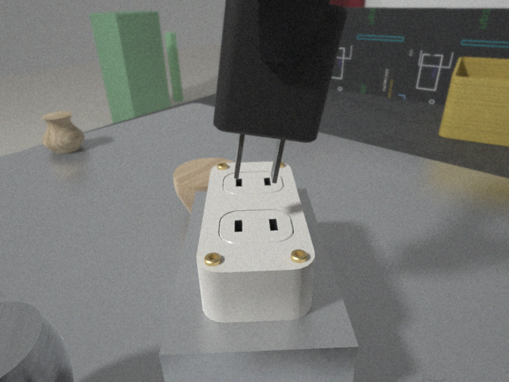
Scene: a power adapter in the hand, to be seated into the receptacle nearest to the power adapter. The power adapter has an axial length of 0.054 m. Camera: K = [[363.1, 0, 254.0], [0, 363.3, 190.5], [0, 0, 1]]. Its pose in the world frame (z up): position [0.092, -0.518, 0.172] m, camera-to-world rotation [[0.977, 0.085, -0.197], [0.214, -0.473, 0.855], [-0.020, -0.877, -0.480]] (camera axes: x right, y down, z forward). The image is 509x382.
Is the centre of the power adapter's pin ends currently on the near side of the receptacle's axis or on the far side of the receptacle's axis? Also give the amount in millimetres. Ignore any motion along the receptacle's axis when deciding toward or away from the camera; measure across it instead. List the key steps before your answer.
Tip at (254, 177), receptacle at (255, 225)
Gap along the axis ≈ 19.4 mm
Pushed straight in, it lands at (255, 225)
Its miss has a component of 0.0 px to the far side
Scale that way ≈ 1.55 px/mm
Offset = 0.0 / 1.55 = 0.0 mm
Answer: 0.0 mm
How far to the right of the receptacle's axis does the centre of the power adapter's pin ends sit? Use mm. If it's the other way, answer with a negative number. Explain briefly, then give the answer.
Tip at (254, 177), receptacle at (255, 225)
Gap along the axis ≈ 19.4 mm
Pushed straight in, it lands at (255, 225)
Its miss has a component of 0.1 px right
Scale that way ≈ 2.75 px/mm
Offset = 0.1 / 2.75 = 0.0 mm
Answer: 0.0
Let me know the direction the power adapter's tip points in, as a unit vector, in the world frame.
[-0.17, -0.03, -0.99]
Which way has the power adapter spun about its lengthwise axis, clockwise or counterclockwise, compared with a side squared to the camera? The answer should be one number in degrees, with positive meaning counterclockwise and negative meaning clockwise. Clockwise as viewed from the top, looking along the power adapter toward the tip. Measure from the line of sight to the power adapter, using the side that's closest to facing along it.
6
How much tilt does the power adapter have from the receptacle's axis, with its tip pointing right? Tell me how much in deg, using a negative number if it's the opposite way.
-10
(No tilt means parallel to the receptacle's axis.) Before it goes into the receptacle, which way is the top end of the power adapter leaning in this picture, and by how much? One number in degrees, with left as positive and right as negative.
-10°
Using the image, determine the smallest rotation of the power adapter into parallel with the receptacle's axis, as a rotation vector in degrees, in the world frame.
[2, -10, 0]
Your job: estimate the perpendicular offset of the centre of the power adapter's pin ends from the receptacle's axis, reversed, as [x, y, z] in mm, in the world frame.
[0.0, 0.0, 0.0]
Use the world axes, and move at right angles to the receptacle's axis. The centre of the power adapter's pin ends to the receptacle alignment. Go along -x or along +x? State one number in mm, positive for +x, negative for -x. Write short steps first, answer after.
Move right ≈ 0.0 mm, along [0.97, 0.22, 0.00]
Move to the far side ≈ 0.0 mm, along [-0.22, 0.97, 0.00]
x: 0.0 × 0.97 + 0.0 × -0.22 = 0.0 mm
Answer: 0.0
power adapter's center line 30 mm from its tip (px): (270, 88)
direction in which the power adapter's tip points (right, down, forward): [-0.15, 0.86, 0.48]
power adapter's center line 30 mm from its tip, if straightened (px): (252, 87)
